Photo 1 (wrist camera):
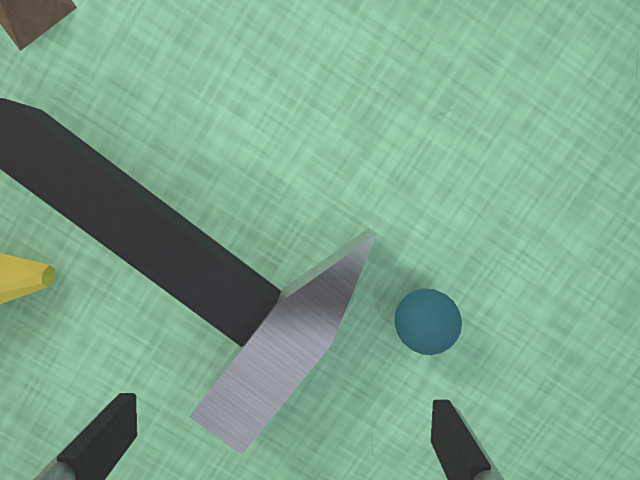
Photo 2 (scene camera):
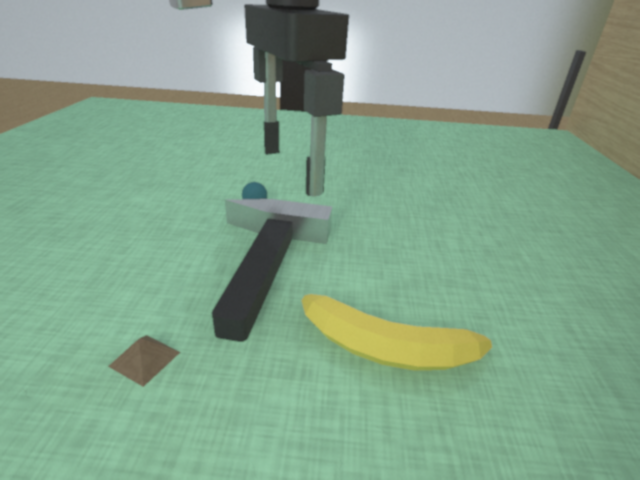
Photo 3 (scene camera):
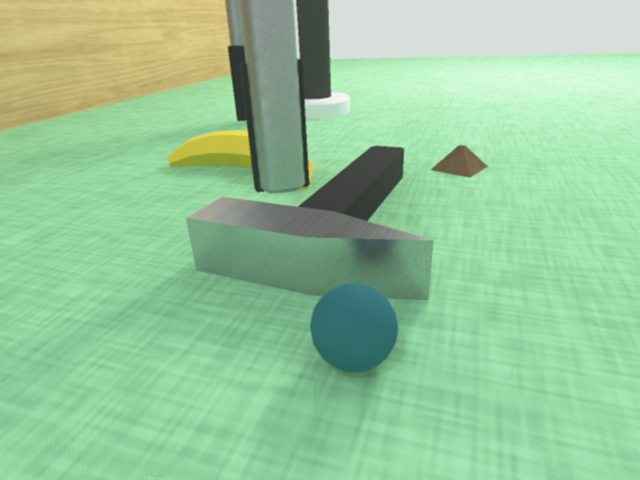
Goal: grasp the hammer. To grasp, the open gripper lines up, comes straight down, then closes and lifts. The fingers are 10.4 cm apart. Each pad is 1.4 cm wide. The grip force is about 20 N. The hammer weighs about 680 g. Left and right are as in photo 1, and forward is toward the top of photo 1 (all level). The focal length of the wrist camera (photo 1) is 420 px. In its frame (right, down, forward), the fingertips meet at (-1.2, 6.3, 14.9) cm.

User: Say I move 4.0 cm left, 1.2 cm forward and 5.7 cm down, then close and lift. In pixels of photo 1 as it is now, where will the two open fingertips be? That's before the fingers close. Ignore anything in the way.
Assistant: (103, 330) and (318, 335)

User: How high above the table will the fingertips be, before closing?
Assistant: 1.1 cm

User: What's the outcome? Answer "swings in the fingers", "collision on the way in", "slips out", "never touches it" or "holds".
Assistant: collision on the way in
